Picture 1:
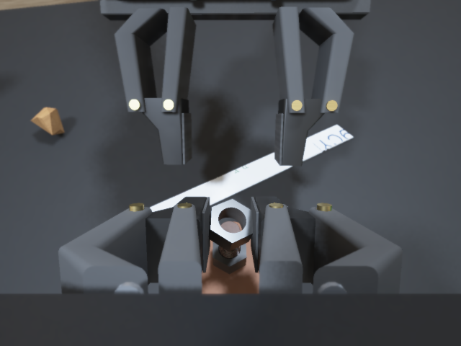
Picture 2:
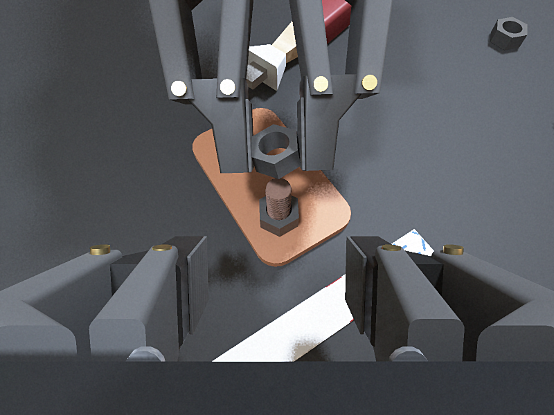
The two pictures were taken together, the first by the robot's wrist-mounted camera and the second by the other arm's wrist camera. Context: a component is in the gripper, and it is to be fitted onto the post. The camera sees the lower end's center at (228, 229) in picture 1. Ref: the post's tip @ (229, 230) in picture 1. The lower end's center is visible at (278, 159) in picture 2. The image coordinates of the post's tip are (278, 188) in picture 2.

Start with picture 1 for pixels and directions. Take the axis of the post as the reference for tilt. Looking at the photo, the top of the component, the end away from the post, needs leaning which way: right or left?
left

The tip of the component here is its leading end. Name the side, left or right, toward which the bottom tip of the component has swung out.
left

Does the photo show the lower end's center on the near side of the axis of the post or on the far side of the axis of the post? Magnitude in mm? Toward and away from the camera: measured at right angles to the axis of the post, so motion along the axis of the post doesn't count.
near side, 6.0 mm

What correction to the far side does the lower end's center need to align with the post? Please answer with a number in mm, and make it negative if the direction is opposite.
6.0

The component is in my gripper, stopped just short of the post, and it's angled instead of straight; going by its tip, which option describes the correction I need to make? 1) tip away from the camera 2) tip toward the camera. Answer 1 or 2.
2

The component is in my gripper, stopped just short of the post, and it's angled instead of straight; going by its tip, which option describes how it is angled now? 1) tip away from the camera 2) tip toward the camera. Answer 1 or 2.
1
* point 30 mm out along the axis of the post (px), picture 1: (229, 186)
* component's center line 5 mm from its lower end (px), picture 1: (230, 224)
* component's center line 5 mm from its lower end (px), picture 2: (275, 150)
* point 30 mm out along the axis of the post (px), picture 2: (277, 138)
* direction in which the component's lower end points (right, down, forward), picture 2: [0.18, 0.55, 0.82]
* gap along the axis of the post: 10.2 mm
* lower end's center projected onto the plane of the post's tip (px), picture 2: (278, 174)
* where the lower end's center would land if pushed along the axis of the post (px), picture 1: (228, 242)

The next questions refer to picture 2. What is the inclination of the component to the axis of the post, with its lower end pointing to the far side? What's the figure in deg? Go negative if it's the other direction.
-5.7

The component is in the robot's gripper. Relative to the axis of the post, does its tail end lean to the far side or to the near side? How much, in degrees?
far side, 5.7°
